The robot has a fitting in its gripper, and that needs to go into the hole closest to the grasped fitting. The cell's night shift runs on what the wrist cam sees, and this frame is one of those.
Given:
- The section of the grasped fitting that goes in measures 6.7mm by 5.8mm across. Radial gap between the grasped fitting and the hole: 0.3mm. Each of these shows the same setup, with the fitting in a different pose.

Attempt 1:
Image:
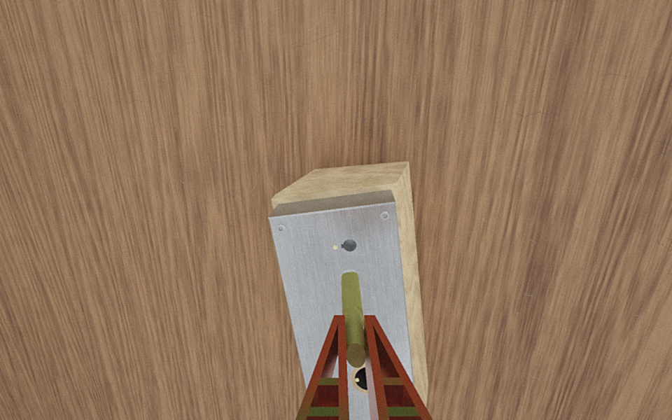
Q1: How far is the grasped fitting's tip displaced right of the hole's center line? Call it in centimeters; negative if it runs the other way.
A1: 0.1
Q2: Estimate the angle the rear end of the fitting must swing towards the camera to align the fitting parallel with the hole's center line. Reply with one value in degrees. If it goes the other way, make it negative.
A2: 1
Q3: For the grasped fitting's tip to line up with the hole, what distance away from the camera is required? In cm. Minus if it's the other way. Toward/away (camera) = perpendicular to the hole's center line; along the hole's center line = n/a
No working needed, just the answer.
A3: -0.4
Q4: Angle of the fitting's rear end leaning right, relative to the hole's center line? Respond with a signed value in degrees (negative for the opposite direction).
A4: 3
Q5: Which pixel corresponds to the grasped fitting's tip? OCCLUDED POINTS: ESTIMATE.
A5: (350, 274)
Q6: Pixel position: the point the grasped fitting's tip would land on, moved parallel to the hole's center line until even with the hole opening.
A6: (351, 252)
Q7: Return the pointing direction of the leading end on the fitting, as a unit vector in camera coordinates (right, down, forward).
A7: [0.00, -0.33, 0.94]

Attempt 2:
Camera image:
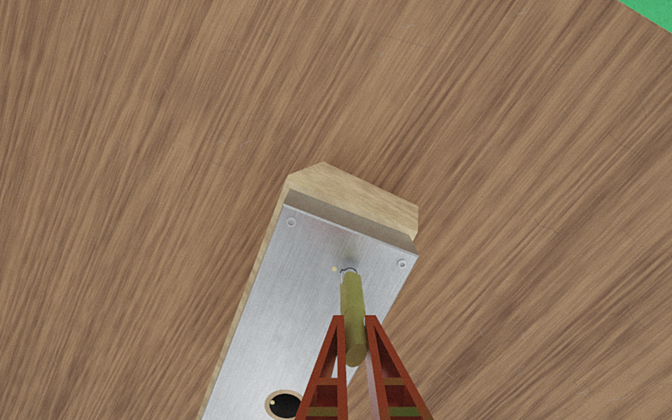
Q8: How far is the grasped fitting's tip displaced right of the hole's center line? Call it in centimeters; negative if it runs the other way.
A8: 0.0
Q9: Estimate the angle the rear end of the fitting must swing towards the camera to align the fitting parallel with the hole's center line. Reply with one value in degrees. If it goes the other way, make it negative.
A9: 0
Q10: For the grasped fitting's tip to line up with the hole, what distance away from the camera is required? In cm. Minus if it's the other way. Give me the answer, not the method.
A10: 0.0
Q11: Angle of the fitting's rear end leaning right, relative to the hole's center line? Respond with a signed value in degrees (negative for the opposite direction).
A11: 0
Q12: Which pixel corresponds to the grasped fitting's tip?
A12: (349, 274)
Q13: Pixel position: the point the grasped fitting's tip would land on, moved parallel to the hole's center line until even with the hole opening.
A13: (349, 274)
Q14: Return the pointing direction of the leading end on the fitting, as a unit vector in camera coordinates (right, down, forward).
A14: [0.00, -0.33, 0.94]

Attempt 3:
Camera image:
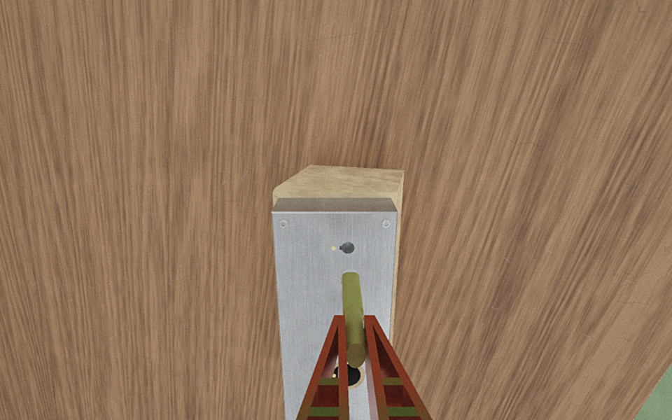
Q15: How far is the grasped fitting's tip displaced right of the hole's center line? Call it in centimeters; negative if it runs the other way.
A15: 0.0
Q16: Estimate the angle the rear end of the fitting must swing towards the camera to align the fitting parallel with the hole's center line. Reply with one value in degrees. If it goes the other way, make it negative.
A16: 0
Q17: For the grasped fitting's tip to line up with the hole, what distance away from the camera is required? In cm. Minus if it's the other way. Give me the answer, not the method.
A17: 0.0
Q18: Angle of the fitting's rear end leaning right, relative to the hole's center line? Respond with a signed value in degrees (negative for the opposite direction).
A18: 0
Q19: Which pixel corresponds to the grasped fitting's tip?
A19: (350, 274)
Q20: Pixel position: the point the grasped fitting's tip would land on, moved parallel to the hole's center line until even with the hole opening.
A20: (347, 247)
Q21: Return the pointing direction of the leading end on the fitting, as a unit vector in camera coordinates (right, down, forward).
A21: [0.00, -0.33, 0.94]

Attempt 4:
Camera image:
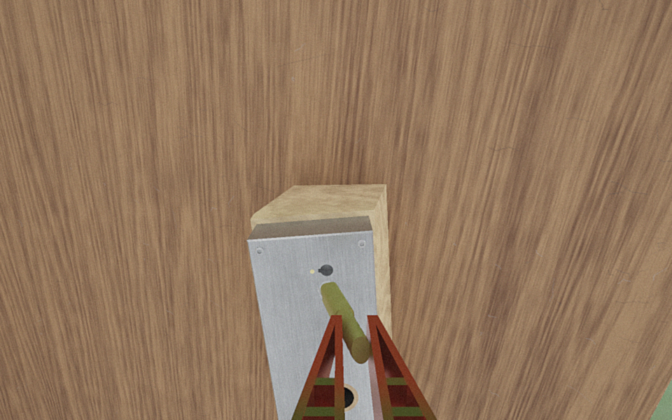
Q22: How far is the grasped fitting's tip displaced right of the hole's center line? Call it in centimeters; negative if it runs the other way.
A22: 0.0
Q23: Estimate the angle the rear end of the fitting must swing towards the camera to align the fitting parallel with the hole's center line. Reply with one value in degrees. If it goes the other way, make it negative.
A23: -8
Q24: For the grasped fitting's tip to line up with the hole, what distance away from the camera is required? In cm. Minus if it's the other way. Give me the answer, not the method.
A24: 0.4
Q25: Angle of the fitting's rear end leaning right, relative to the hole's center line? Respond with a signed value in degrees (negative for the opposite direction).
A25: 14
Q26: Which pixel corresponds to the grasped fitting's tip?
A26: (326, 287)
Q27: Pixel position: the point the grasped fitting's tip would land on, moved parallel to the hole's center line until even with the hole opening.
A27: (327, 262)
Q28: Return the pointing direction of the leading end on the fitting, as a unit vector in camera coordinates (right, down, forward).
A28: [-0.24, -0.19, 0.95]

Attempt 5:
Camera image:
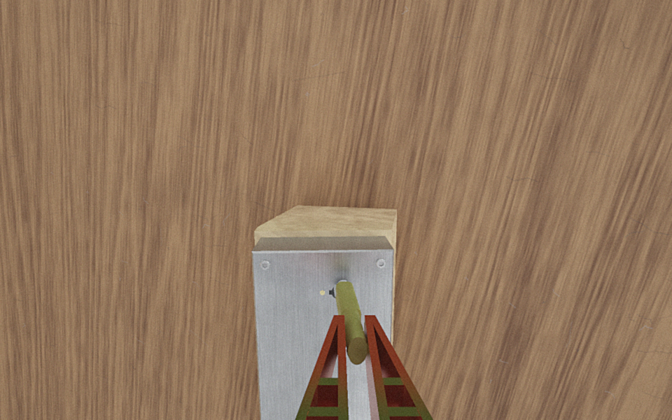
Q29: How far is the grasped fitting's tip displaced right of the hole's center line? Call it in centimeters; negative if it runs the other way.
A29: 0.2
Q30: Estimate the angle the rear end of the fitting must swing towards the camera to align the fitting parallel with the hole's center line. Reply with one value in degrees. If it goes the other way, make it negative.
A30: 0
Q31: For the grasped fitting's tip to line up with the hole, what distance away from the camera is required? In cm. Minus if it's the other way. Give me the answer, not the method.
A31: 0.3
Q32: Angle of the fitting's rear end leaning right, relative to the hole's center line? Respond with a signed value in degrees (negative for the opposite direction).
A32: 2
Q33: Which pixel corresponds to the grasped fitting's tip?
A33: (343, 286)
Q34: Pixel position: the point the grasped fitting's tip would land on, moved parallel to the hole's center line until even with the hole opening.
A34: (342, 284)
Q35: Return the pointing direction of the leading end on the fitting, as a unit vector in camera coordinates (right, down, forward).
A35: [-0.07, -0.19, 0.98]

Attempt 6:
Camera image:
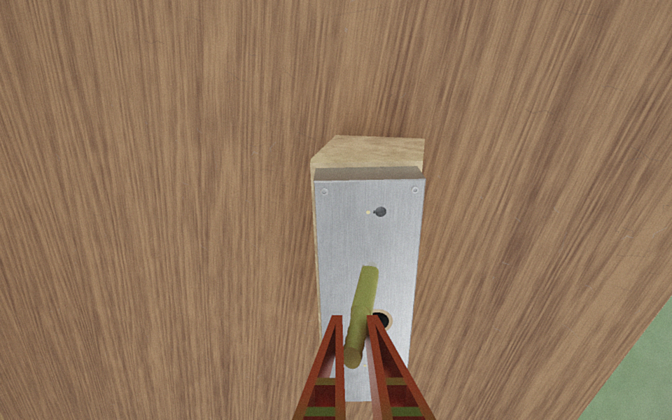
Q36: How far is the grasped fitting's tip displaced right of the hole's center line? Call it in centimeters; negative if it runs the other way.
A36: -1.0
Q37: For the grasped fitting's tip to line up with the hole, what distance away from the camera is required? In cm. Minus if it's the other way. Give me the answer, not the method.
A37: 0.3
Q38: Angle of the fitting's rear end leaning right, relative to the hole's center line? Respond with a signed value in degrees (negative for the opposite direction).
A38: -13
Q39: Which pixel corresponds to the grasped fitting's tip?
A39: (371, 267)
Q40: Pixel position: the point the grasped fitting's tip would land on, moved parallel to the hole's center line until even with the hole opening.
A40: (362, 210)
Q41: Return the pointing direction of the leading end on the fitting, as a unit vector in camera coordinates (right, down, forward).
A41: [0.22, -0.43, 0.87]

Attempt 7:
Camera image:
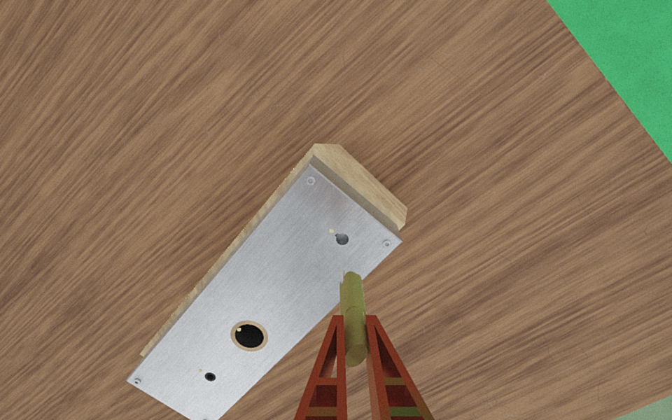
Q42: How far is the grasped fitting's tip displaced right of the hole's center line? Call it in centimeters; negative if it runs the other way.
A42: 0.4
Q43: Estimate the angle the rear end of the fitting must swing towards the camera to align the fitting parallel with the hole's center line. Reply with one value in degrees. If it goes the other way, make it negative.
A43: 0
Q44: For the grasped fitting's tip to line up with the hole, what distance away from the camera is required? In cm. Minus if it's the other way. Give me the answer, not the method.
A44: -0.3
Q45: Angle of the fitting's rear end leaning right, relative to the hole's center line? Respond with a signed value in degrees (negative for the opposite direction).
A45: 2
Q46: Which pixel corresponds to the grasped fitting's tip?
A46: (349, 274)
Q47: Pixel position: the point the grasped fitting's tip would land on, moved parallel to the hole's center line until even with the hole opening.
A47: (349, 244)
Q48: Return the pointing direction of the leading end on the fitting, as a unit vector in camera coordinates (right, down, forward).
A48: [0.00, -0.33, 0.94]

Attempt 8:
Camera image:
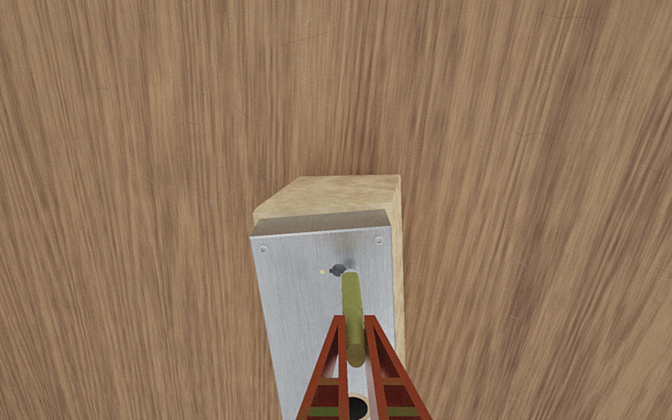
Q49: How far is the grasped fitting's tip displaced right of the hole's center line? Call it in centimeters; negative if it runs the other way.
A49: 0.5
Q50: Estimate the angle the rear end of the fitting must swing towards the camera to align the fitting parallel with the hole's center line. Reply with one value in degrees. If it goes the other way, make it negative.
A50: 0
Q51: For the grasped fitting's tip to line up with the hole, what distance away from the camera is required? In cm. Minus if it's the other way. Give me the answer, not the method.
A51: 0.0
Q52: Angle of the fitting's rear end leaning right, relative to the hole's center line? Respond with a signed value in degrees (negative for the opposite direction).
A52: 0
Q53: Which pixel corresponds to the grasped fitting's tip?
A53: (349, 274)
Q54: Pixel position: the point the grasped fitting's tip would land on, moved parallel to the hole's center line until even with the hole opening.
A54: (349, 269)
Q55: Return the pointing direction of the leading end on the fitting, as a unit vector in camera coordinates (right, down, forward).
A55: [0.00, -0.33, 0.94]
